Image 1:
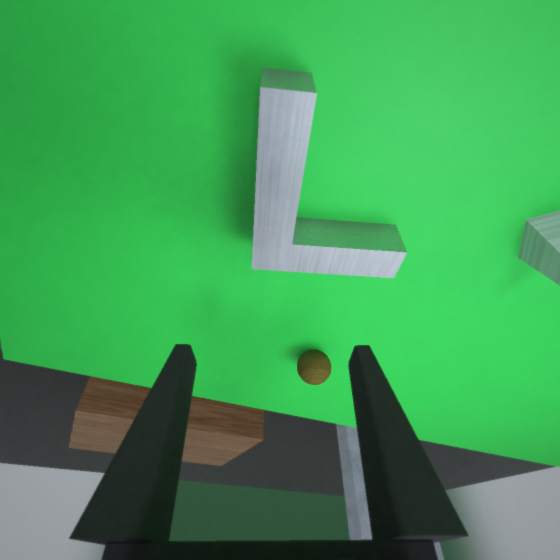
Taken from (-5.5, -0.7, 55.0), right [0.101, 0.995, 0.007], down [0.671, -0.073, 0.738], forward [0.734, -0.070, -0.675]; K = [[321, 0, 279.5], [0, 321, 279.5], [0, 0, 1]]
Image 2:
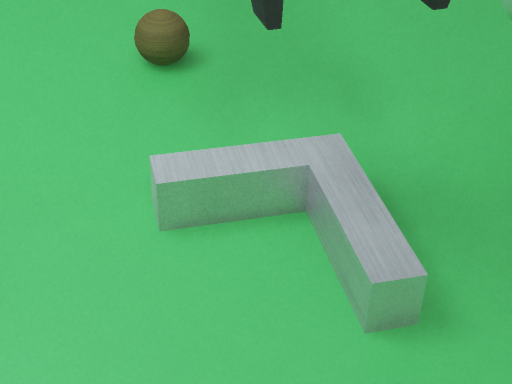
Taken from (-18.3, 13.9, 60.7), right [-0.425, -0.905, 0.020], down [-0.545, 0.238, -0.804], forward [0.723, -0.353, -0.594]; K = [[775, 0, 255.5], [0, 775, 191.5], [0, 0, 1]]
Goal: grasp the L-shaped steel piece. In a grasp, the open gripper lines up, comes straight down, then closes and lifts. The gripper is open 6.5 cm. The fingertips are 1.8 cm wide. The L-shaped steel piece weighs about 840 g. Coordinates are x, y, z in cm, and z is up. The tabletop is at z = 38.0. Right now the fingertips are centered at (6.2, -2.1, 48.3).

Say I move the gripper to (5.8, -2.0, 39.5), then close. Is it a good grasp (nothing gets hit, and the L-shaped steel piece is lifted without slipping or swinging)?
Yes

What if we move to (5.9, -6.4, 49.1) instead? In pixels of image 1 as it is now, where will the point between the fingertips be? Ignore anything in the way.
(164, 374)

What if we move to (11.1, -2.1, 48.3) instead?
(283, 400)

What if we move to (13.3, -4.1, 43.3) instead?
(256, 342)

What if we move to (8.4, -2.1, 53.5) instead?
(278, 517)

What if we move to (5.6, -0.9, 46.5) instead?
(300, 309)

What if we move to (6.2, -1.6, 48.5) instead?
(285, 359)

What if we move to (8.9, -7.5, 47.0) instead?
(173, 363)

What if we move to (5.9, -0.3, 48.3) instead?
(316, 347)
